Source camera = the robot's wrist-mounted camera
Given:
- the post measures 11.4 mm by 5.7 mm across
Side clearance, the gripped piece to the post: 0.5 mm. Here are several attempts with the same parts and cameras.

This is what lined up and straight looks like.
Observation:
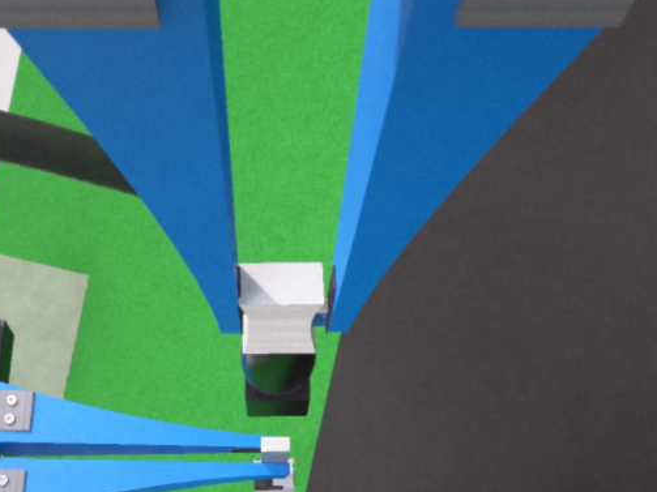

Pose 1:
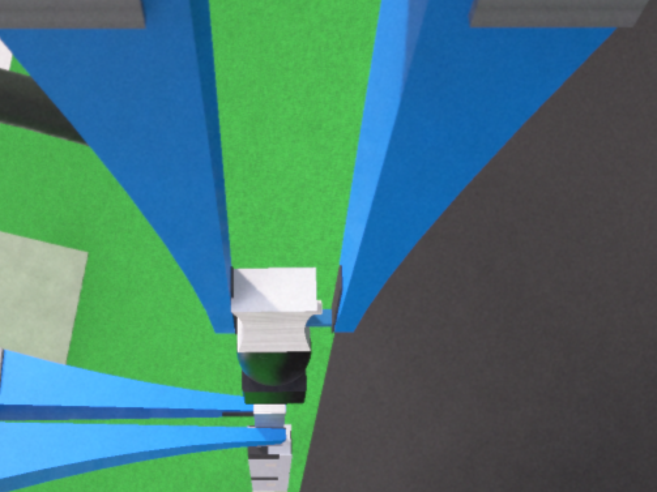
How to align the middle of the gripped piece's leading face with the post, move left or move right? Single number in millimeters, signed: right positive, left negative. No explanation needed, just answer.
-1.6
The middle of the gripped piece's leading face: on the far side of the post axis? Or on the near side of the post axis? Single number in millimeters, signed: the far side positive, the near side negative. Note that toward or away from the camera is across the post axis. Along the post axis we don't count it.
-1.0
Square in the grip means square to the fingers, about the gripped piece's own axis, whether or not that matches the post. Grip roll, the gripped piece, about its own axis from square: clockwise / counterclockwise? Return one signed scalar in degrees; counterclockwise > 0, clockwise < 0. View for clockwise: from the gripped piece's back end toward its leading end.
0.0
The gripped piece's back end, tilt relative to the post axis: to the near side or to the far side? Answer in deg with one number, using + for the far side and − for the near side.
-2.5
